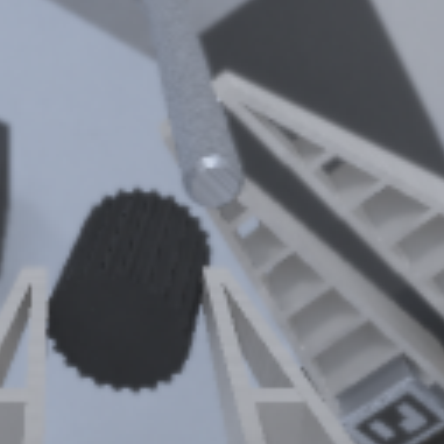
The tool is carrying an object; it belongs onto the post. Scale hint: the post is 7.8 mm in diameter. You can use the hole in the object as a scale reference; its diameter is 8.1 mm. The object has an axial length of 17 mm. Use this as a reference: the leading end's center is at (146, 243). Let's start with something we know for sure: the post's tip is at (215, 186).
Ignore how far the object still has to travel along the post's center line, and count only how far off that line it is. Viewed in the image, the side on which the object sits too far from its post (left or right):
Left
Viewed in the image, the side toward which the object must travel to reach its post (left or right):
Right
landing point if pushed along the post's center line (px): (143, 219)
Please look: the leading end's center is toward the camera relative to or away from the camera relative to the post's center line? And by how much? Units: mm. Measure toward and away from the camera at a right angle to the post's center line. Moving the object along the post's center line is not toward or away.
away, 3.0 mm
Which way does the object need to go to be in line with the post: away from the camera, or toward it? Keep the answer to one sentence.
It needs to go toward the camera.
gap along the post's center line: 5.0 mm
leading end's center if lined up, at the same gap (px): (221, 209)
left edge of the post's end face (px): (192, 190)
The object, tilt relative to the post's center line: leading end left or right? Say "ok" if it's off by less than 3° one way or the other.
right
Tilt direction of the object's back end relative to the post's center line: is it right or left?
left
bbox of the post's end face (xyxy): [192, 166, 238, 205]
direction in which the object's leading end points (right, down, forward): [0.27, -0.39, 0.88]
